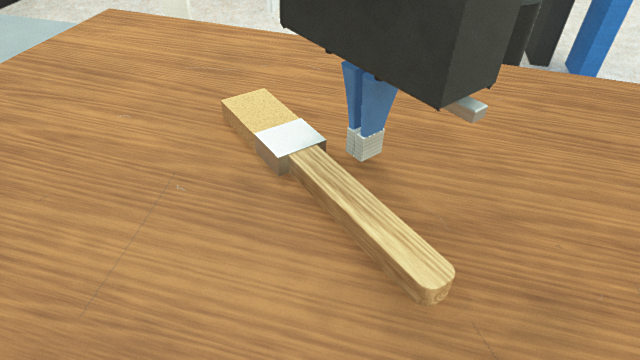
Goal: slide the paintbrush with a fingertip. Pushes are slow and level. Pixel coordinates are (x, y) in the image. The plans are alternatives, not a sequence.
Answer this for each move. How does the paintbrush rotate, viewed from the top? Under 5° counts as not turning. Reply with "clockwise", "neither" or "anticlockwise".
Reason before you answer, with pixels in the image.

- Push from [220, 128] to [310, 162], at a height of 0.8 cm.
Center of mass: [308, 164]
Looking along the push, its line passes 0.1 cm right of the center of mass.
The fingertip meets that side 64° from head-on, so it slides along it, and the force ends up left of the center of mass.
That turns it clockwise.
Answer: clockwise

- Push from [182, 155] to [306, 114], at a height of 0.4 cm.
Center of mass: [308, 164]
Looking along the push, its line passes 4.5 cm left of the center of mass.
Pushing on the left turns it clockwise.
Answer: clockwise

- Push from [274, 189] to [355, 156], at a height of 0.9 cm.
Center of mass: [308, 164]
Looking along the push, its line passes 1.0 cm right of the center of mass.
Pushing on the right turns it counterclockwise.
Answer: anticlockwise
